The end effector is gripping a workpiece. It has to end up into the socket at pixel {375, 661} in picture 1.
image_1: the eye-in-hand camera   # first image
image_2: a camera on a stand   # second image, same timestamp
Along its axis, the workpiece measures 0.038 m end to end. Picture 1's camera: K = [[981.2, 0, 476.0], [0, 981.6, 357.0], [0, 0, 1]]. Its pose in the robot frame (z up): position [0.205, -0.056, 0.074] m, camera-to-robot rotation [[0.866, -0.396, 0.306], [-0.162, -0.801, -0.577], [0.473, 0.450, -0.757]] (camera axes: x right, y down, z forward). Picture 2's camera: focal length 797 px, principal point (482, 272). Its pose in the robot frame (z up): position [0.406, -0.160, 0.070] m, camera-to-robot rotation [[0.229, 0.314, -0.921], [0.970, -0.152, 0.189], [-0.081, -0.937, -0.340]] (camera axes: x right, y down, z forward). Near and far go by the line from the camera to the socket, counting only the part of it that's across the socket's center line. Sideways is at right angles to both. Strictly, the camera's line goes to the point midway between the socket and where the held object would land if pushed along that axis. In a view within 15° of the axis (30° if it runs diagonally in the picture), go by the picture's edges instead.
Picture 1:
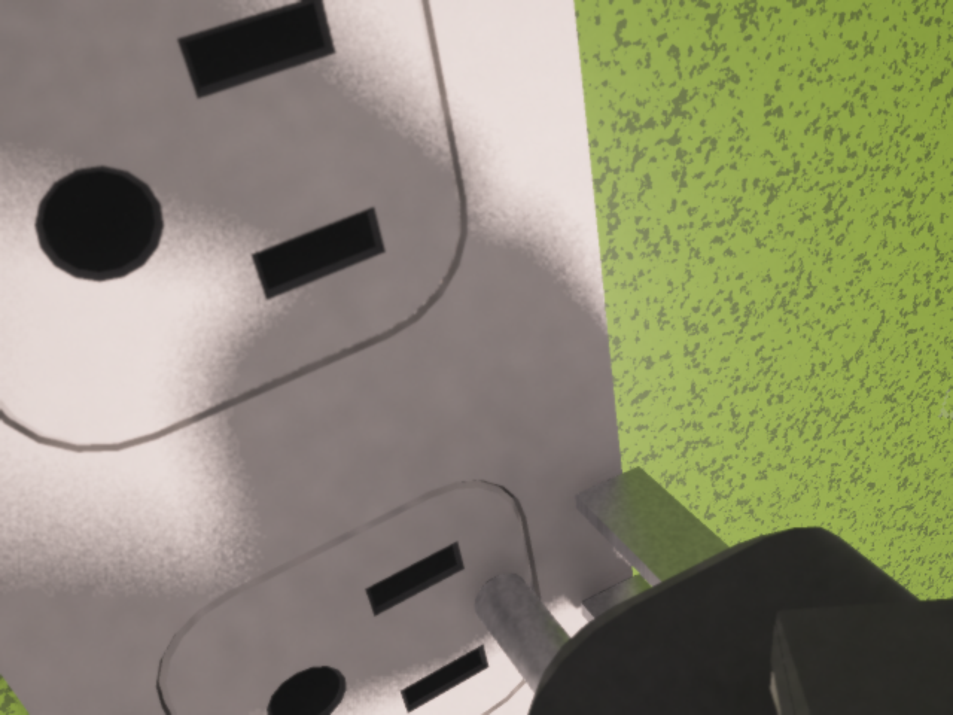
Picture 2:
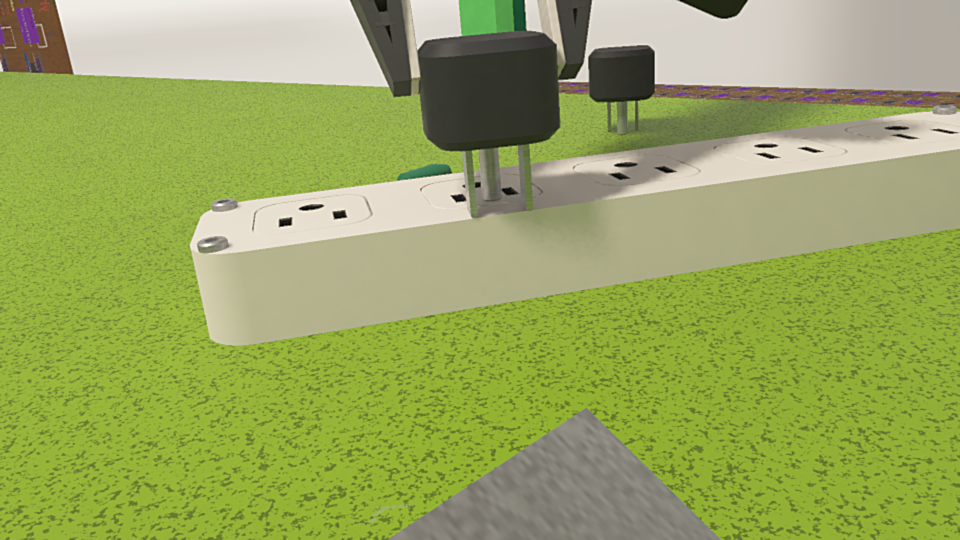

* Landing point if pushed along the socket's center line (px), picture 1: (555, 562)
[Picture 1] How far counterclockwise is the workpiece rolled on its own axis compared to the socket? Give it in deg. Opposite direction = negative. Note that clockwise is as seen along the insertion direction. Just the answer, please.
-5
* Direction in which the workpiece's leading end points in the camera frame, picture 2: [0.08, 0.94, 0.34]
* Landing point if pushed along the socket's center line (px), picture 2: (496, 206)
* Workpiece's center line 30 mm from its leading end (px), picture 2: (486, 74)
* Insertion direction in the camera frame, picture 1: [-0.47, -0.45, 0.76]
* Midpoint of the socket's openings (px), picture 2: (479, 190)
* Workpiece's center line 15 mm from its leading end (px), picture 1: (666, 688)
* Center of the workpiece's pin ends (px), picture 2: (496, 205)
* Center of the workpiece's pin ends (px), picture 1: (556, 563)
